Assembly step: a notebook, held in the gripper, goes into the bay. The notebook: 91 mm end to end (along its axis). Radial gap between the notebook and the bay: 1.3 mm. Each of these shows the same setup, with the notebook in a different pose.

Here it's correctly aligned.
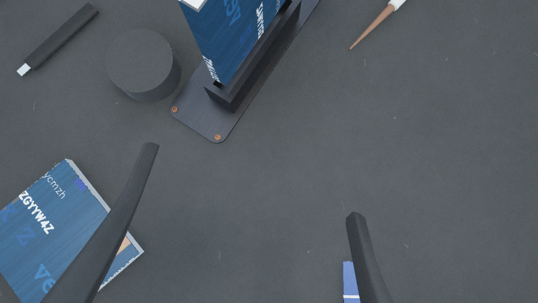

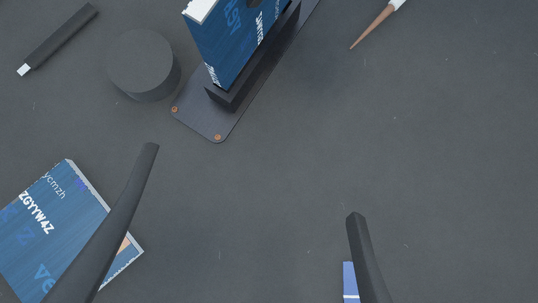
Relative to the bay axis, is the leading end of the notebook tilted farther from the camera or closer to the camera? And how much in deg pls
0°

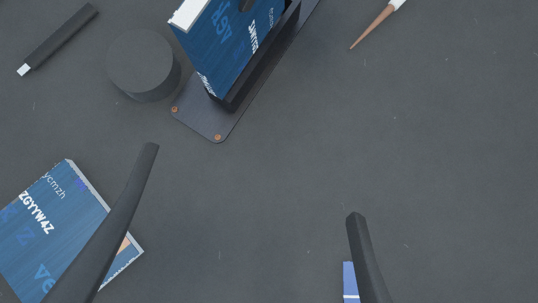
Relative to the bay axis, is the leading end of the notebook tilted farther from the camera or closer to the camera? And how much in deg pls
Closer, 2°
